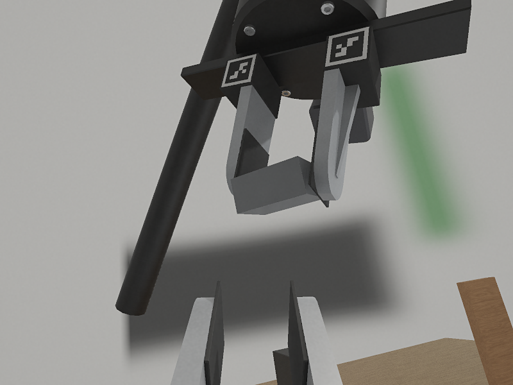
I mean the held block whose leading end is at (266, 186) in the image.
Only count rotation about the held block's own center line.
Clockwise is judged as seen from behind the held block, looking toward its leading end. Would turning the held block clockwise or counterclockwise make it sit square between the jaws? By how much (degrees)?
Counterclockwise, 15 degrees
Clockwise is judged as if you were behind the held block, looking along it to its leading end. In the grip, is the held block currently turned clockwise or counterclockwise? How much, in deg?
Clockwise, 15 degrees
